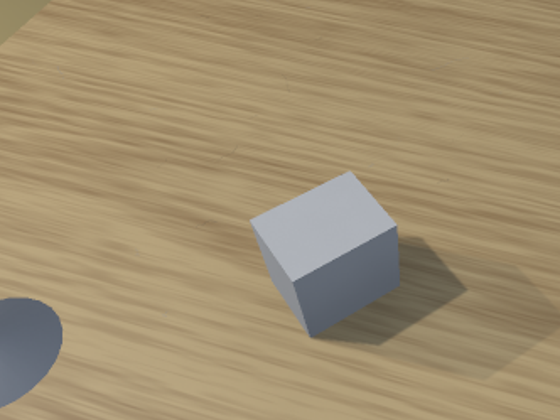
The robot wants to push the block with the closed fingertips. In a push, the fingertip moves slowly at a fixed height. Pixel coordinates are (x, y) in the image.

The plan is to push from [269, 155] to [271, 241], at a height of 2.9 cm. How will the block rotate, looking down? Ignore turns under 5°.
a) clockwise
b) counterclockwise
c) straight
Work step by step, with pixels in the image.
In the image, it goes mostly down.
The center of mass is at [330, 255]. Projected to the push's height, it's at [325, 233].
The push's line passes left of the center of mass.
Pushing down, left of the center of mass, turns it counterclockwise.
Answer: b
